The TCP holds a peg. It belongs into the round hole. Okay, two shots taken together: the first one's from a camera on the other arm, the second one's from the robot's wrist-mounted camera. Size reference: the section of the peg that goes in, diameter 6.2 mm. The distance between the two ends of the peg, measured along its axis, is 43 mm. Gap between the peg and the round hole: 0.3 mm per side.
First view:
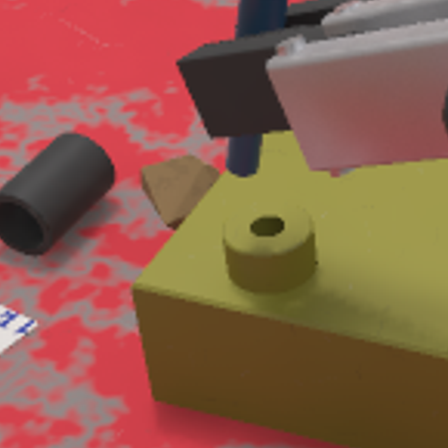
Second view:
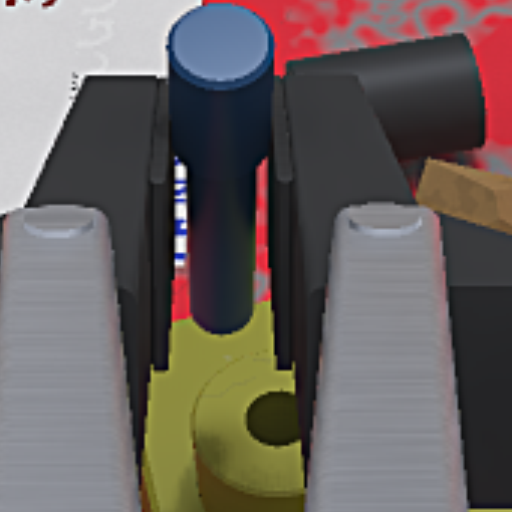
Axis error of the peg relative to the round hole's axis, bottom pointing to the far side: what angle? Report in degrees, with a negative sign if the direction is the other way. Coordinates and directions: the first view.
5

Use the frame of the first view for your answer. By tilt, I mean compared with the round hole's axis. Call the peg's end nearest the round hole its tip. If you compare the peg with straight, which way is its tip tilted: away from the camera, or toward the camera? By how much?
Away from the camera, 5 degrees

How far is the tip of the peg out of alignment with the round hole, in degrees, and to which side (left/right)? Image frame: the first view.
11 degrees, left

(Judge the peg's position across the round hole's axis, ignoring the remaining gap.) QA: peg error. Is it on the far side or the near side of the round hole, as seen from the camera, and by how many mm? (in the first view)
Near side, 3.1 mm

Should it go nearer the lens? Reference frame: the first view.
No

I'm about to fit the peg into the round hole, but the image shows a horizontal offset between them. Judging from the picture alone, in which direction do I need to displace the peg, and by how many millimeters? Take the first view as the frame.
Right, 3.5 mm.

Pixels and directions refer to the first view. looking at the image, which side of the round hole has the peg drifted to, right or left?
left
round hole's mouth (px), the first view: (267, 226)
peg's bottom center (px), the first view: (241, 169)
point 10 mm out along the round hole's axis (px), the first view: (262, 185)
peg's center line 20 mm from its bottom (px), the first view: (252, 85)
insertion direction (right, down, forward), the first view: [-0.04, 0.77, 0.63]
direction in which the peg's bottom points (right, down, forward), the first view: [-0.25, 0.72, 0.64]
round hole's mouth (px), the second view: (278, 418)
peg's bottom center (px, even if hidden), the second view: (221, 309)
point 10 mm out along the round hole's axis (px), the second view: (273, 355)
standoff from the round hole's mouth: 16.7 mm
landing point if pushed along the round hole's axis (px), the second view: (233, 416)
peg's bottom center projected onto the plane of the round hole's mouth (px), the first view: (251, 238)

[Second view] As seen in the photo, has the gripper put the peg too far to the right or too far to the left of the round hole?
It has put it too far to the left.
